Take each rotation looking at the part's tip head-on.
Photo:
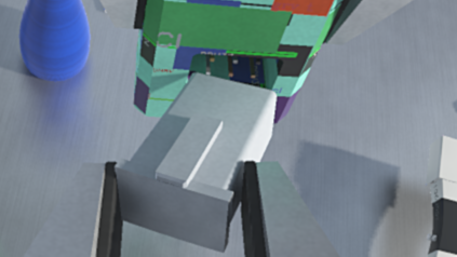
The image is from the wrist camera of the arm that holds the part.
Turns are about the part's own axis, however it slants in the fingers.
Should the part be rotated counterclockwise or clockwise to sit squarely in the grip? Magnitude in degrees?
Clockwise, 2 deg
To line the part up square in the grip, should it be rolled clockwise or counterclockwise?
Clockwise
